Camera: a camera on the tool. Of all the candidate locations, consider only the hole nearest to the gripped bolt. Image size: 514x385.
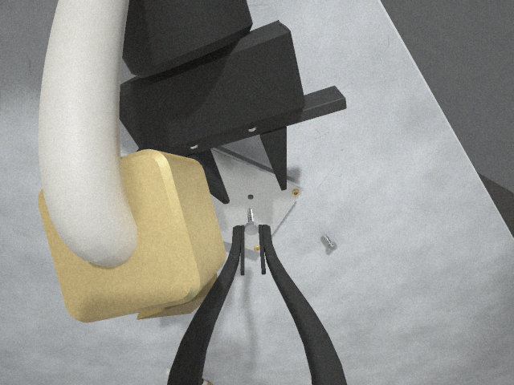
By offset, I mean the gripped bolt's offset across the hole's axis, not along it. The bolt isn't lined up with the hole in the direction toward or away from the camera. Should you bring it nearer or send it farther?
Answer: Farther
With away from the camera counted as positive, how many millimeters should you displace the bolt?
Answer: 7 mm
